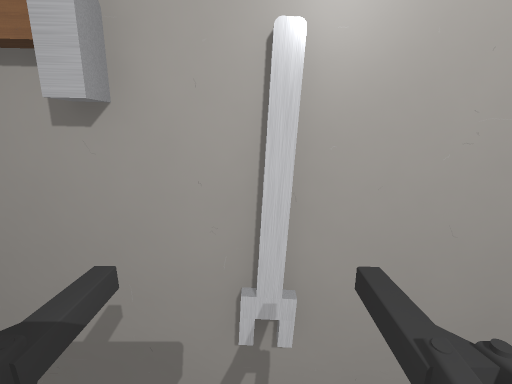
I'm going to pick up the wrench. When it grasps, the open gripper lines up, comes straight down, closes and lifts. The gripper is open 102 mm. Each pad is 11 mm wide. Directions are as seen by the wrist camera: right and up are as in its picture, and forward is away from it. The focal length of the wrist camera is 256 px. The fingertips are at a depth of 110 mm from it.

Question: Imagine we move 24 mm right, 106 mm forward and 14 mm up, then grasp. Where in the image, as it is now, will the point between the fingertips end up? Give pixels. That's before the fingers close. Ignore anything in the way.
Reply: (274, 219)

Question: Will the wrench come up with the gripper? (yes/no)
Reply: yes
